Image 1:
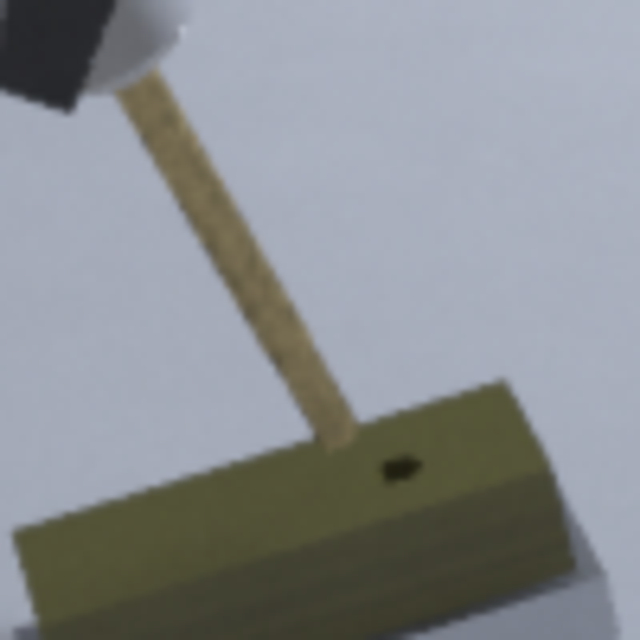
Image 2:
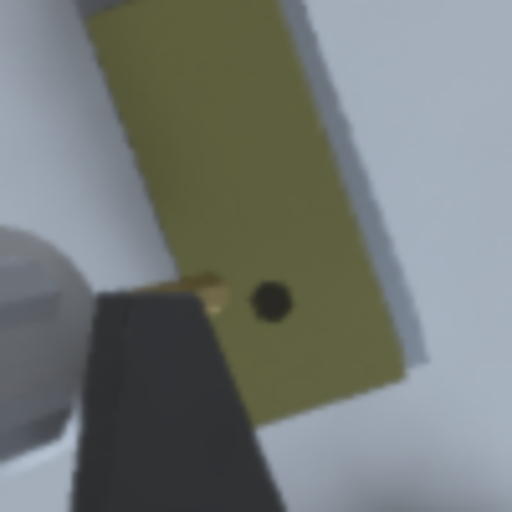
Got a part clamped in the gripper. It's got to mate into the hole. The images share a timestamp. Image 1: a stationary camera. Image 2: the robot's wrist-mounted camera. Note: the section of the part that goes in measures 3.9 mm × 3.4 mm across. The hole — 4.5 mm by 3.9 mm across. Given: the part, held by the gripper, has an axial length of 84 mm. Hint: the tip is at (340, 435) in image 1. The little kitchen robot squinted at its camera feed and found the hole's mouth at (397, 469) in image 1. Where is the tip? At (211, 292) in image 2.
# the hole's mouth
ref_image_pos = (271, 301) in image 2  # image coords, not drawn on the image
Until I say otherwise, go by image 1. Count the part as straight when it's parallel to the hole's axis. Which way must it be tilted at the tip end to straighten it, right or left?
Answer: left

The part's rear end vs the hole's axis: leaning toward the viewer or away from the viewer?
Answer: Toward

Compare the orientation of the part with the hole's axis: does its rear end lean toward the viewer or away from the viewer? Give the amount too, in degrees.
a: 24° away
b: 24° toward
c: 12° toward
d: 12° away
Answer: c

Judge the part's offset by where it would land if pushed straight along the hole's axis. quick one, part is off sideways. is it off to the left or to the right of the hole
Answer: to the left

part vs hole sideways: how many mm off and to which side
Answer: 4 mm, left

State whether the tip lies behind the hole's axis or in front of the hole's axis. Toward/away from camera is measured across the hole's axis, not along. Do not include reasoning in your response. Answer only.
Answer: In front

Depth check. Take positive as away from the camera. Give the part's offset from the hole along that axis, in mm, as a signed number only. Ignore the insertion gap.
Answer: -4

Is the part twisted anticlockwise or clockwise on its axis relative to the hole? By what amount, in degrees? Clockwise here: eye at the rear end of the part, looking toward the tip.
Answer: Unclear from this view: probably between 32° clockwise and 2° clockwise. A closer look or another angle would help.

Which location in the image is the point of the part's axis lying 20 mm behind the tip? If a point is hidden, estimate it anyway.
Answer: (237, 257)

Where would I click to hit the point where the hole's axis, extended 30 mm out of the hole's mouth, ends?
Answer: (316, 139)

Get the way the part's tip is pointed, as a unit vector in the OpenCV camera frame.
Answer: [0.36, 0.78, 0.52]

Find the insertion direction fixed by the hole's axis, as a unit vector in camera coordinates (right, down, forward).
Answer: [0.19, 0.93, 0.32]

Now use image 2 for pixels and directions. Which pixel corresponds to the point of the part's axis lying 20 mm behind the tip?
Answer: (131, 313)

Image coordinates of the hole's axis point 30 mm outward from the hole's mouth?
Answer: (256, 399)

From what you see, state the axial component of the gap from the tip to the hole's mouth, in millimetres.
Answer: 7

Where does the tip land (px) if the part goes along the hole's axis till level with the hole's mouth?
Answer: (216, 275)

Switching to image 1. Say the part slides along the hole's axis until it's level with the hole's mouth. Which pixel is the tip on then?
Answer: (358, 506)
